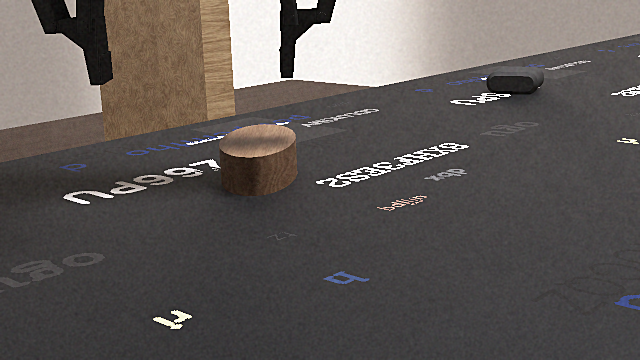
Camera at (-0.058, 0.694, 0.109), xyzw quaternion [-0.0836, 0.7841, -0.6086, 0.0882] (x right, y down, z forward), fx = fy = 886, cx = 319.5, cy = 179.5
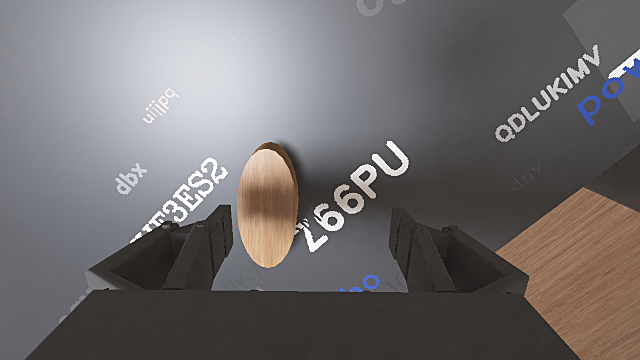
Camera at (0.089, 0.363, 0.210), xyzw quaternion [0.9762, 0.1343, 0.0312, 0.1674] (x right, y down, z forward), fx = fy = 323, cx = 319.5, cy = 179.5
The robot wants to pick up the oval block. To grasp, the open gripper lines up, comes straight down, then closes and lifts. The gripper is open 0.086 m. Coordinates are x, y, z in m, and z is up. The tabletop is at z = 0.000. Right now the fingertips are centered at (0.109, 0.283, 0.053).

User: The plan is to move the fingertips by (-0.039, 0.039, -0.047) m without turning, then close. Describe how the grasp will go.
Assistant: The fingers miss it, and close on air.
